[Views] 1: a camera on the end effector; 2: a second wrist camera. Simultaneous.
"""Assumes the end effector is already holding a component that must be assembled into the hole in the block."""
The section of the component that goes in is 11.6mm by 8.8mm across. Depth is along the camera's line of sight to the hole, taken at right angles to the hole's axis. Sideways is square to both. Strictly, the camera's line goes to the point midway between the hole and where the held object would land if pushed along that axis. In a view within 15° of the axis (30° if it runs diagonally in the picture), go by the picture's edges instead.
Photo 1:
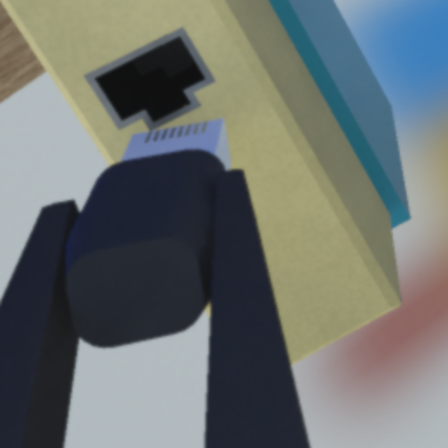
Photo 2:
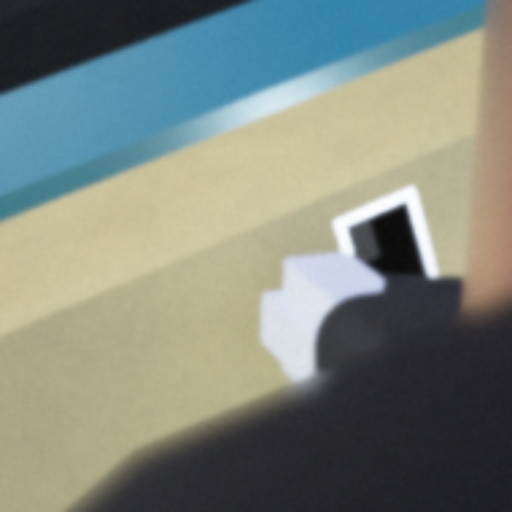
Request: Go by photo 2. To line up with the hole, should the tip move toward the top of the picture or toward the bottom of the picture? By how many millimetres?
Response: Up, 2.5 mm
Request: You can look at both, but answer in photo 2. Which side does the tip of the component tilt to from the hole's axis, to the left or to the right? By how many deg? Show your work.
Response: Tip at (313,309)
10 mm back along its center line: (355,347)
If it were straight, that would be at (350,348)
The difference has a component of 4.3 px to the right
At about 10.23 px/mm, that's 4.3 / 10.23 = 0.4 mm
Its tail end leans asin(0.4 / 10) = 2° that way, so its tip points to the left
Answer: Left, 2°
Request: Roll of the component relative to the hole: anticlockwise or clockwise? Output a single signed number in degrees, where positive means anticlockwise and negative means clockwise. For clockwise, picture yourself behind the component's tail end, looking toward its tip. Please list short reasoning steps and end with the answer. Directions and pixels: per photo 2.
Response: Across its tip, its midline runs from (311,363) to (314,254)
Matched to the hole, that would run from (329,357) to (296,259)
So it's rolled about 19° clockwise
Answer: -19
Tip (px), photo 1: (182,148)
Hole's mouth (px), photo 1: (150,78)
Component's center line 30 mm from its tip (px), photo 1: (142,273)
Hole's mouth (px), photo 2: (391,264)
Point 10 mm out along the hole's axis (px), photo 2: (433,297)
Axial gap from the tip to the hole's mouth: 2.7 mm
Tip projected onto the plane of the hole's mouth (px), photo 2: (303,300)
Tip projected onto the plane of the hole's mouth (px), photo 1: (185,138)
